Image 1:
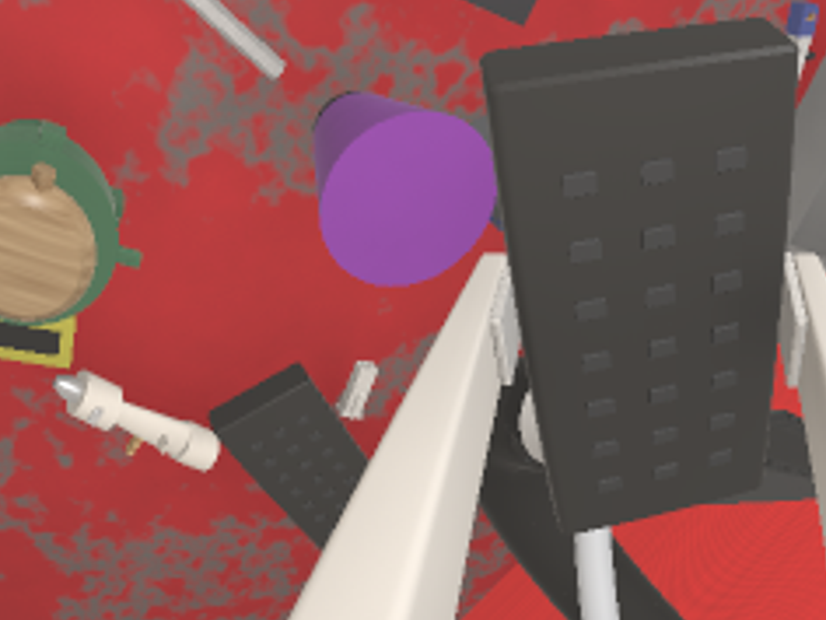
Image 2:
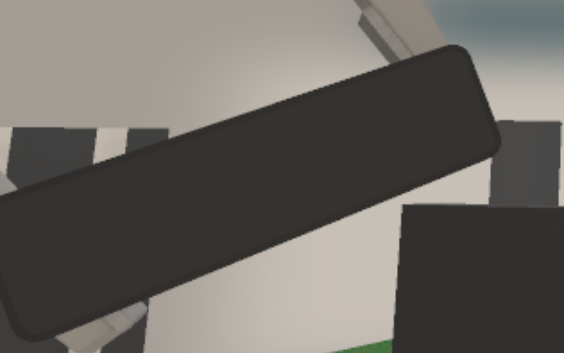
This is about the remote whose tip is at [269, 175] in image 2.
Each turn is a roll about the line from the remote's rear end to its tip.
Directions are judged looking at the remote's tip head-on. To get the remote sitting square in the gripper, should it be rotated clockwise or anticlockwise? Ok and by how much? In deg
anticlockwise, 16.6 deg

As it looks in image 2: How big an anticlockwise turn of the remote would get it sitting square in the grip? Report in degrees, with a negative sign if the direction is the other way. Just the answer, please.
16.6

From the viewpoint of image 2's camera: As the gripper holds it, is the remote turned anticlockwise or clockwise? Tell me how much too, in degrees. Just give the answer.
clockwise, 16.6 deg

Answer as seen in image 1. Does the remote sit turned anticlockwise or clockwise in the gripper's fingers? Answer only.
anticlockwise
